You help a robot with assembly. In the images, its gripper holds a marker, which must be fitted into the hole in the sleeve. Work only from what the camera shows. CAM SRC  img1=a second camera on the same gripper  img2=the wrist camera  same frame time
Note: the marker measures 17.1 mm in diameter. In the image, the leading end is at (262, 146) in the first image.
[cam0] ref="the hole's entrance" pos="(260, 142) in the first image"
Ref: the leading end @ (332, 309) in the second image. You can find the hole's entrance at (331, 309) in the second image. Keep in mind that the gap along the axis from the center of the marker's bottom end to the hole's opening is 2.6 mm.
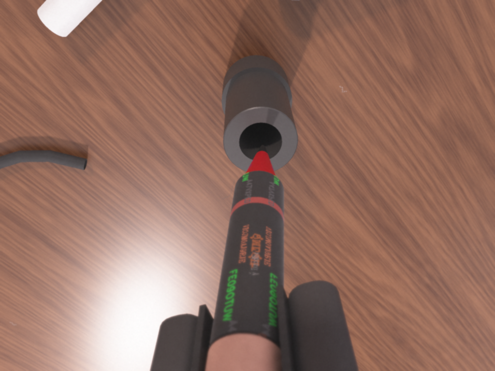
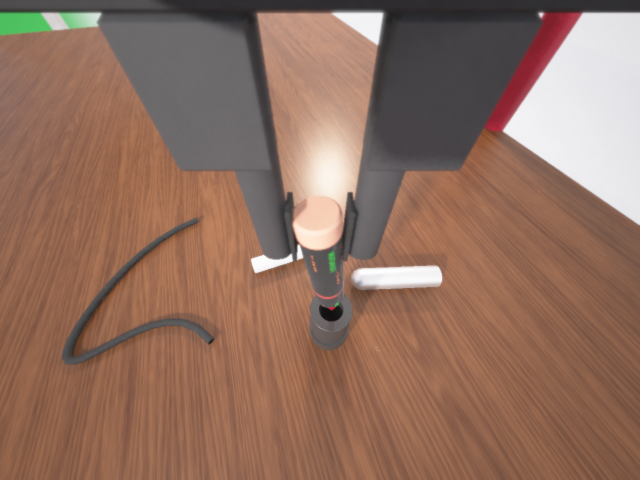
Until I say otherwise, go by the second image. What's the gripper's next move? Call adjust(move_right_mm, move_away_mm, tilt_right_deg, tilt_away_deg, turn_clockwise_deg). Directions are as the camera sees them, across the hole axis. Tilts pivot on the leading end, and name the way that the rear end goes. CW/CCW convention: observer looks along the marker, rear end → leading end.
adjust(-0.6, 0.8, 5, 1, 0)
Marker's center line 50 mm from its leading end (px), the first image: (256, 227)
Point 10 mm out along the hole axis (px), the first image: (261, 154)
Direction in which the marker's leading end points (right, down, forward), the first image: [0.07, -0.57, 0.82]
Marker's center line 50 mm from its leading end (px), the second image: (327, 280)
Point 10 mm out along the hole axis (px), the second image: (331, 304)
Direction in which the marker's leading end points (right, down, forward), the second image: [0.09, 0.55, 0.83]
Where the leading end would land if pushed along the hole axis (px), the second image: (331, 310)
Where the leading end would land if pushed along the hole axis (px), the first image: (262, 143)

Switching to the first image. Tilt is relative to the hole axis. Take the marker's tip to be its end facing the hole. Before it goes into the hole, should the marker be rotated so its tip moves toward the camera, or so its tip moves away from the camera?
It should be rotated so its tip moves away from the camera.

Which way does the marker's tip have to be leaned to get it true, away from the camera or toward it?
Away

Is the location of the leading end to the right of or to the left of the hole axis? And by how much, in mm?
Right, 0.7 mm

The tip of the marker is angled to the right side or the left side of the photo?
It is angled to the right side.

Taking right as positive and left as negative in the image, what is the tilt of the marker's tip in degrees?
5°
